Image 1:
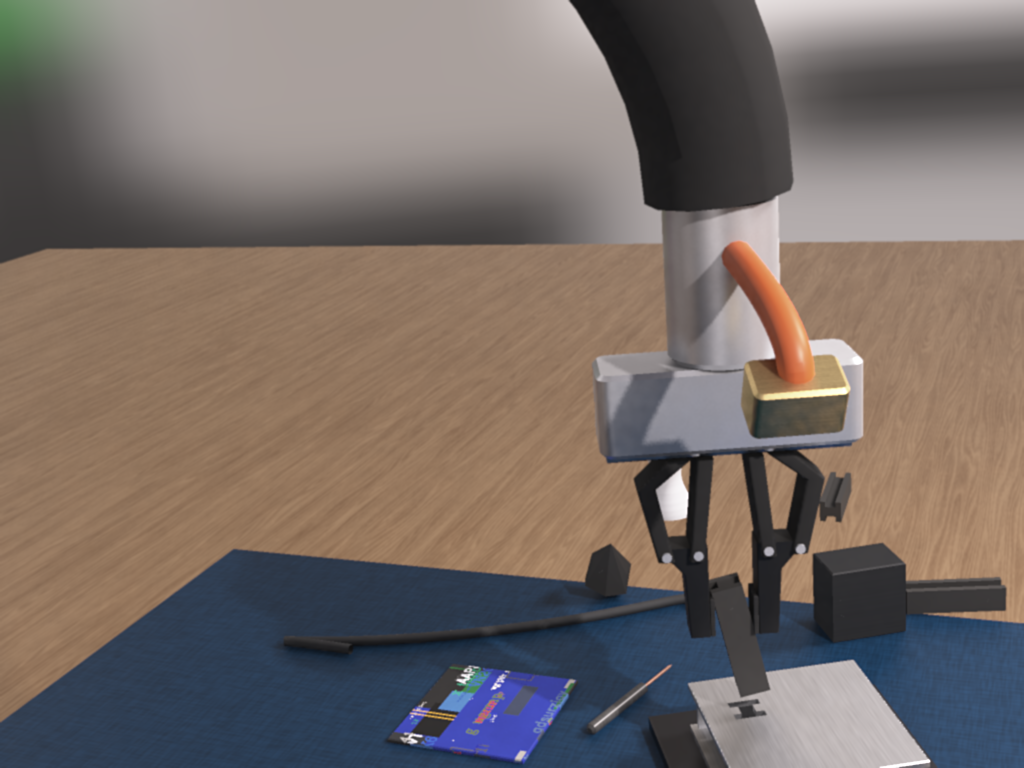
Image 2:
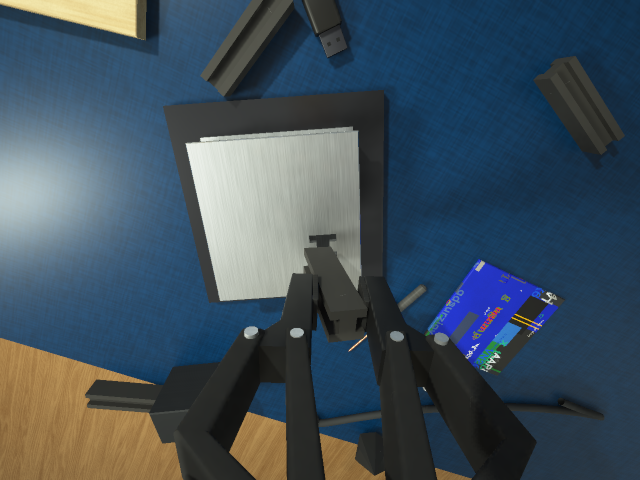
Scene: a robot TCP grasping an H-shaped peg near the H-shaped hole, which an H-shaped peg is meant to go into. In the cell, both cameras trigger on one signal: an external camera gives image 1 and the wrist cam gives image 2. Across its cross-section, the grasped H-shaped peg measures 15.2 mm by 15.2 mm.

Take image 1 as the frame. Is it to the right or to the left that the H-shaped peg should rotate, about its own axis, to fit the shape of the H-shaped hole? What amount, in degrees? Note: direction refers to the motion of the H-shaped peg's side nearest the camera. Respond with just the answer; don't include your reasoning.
7° right
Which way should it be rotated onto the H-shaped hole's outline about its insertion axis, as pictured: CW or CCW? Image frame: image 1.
CCW
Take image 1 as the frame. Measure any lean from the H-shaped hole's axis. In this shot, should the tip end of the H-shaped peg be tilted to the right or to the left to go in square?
It should be tilted to the left.
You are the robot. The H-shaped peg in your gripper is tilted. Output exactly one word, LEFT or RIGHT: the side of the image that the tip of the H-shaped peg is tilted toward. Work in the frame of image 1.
RIGHT
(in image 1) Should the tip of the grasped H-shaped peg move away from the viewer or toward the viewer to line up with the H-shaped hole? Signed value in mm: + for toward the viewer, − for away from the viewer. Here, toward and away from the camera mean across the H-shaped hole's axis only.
3.3
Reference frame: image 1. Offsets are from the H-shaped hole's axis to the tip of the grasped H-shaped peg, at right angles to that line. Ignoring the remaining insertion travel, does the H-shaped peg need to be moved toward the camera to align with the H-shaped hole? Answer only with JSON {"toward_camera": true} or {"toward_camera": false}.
{"toward_camera": true}
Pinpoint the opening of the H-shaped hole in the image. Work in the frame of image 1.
[747, 709]
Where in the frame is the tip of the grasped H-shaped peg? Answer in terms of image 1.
[752, 686]
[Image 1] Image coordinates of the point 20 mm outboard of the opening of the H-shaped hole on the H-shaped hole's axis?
[745, 673]
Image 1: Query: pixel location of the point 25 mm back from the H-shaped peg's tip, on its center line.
[740, 642]
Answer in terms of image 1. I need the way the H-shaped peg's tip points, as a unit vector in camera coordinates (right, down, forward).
[0.28, 0.92, 0.27]
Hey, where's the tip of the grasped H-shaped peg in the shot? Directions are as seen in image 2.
[317, 259]
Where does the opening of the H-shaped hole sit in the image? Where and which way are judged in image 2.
[323, 247]
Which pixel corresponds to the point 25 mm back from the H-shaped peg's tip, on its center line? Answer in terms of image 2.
[327, 282]
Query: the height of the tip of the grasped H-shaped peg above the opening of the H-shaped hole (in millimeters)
10.9
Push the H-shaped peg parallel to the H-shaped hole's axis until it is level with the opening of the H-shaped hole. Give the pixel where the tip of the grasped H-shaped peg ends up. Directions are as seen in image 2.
[316, 251]
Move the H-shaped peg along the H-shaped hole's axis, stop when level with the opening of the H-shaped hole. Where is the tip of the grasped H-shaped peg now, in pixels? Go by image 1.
[753, 705]
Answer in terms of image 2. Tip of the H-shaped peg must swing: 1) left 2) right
2
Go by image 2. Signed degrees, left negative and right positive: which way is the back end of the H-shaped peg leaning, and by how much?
+11°
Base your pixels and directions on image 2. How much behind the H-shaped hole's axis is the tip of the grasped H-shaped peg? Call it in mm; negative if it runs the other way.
2.4
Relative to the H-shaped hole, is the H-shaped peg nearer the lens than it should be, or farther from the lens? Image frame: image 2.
Farther
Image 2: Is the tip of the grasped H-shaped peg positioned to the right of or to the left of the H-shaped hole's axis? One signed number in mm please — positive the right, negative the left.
-4.0
